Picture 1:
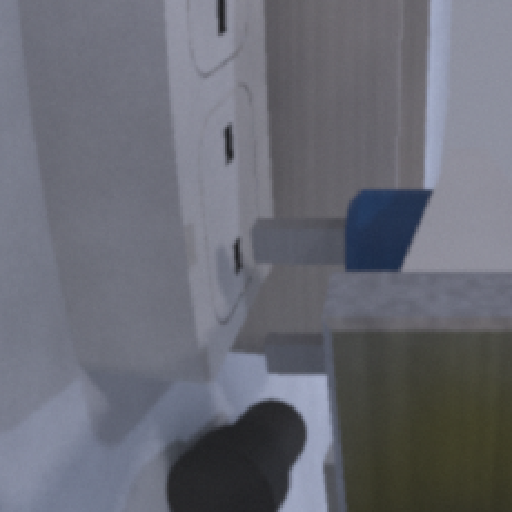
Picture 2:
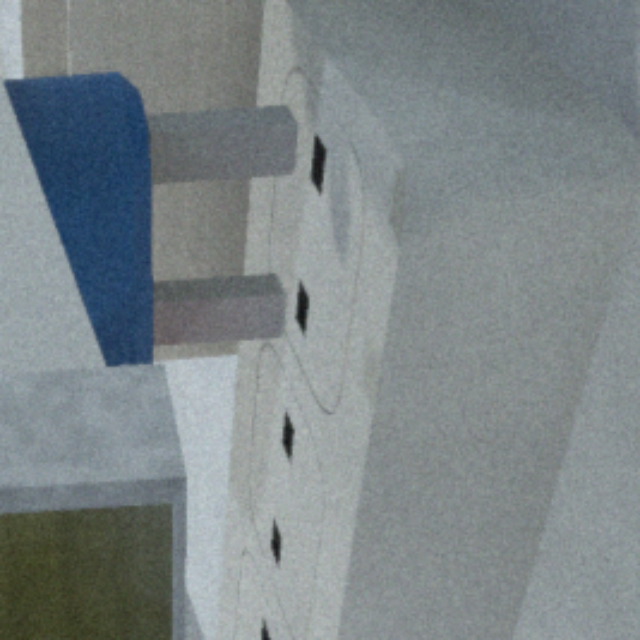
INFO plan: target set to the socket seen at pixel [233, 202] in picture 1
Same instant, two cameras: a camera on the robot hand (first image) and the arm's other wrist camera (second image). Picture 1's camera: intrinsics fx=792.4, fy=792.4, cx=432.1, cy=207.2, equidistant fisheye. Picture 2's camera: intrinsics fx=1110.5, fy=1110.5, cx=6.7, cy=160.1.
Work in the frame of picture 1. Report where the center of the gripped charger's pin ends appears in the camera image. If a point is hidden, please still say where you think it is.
[260, 299]

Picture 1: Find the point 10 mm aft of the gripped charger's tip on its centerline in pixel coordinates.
[318, 300]

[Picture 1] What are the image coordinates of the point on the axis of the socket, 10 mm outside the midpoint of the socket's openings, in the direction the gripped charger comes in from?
[286, 204]

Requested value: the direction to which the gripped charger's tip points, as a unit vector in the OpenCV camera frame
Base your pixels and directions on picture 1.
[-1.00, 0.00, 0.00]

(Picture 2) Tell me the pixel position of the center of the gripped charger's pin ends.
[287, 226]

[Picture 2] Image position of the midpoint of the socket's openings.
[309, 239]

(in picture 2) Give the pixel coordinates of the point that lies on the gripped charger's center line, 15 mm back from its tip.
[151, 235]

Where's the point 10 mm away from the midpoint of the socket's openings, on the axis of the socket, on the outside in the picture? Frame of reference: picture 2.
[231, 245]

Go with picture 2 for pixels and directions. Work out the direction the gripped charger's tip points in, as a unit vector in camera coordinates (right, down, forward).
[1.00, -0.07, -0.03]

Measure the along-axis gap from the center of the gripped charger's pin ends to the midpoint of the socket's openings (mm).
7.8

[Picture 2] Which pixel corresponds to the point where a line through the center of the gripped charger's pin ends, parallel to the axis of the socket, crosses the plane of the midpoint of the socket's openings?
[357, 220]

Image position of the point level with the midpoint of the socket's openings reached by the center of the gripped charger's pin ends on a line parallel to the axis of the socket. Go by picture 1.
[216, 296]

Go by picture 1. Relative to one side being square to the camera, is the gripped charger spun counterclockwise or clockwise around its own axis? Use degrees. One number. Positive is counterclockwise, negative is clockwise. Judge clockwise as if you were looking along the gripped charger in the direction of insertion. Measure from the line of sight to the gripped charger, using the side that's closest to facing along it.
31

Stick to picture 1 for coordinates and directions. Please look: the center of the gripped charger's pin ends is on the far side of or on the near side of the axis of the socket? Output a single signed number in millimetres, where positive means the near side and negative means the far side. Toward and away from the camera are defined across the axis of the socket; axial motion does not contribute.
6.5

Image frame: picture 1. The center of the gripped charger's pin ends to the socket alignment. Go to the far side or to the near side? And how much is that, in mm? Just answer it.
6.5 mm to the far side

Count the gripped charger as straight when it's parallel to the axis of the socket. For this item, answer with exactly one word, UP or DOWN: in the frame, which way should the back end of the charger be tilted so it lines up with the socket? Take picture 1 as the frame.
DOWN

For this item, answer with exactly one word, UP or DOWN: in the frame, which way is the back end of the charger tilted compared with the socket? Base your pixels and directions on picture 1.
UP

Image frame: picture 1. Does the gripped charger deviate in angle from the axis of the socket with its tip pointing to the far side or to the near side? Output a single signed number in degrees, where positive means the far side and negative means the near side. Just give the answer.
-2

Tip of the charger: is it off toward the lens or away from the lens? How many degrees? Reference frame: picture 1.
Toward the lens, 2°

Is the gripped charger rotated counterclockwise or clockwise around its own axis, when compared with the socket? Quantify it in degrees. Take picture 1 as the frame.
0 degrees

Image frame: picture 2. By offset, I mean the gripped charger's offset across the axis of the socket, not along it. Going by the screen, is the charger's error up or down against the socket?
The error is up on the screen.

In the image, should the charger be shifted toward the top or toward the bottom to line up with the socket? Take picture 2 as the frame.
Toward the bottom
